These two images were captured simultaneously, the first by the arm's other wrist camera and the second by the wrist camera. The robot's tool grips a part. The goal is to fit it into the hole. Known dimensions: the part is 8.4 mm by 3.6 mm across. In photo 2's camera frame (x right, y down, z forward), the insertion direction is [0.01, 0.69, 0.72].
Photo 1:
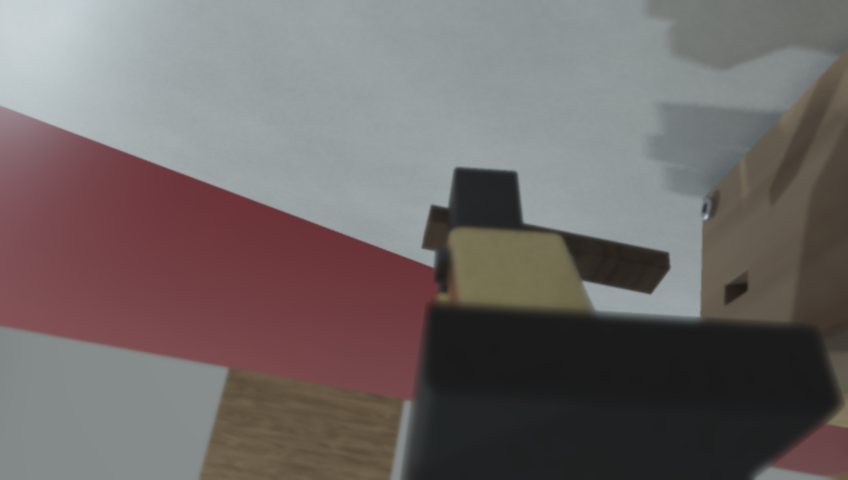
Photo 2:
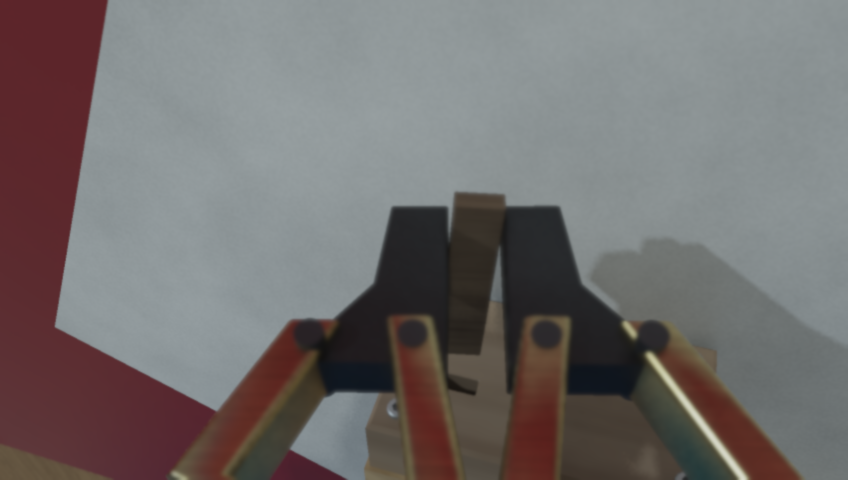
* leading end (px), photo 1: (659, 273)
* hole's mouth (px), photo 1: (735, 287)
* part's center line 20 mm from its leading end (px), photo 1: (546, 251)
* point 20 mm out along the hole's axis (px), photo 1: (620, 267)
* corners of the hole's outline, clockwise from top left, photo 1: (724, 284), (747, 268), (747, 290), (724, 305)
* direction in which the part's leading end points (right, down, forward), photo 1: [0.98, 0.20, 0.03]
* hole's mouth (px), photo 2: (458, 383)
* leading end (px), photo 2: (459, 347)
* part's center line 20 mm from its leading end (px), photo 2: (468, 284)
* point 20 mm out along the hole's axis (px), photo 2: (461, 327)
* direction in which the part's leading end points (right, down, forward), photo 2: [-0.04, 0.68, 0.73]
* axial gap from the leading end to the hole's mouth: 13.2 mm
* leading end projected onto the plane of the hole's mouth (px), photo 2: (457, 382)
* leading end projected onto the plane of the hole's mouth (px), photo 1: (735, 287)
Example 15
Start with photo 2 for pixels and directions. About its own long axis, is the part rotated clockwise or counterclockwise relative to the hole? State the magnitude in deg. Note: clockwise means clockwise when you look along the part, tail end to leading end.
counterclockwise, 15 degrees
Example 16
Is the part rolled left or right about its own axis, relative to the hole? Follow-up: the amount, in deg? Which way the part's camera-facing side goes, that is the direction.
right, 15 degrees
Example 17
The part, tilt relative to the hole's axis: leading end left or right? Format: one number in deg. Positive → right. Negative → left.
-3
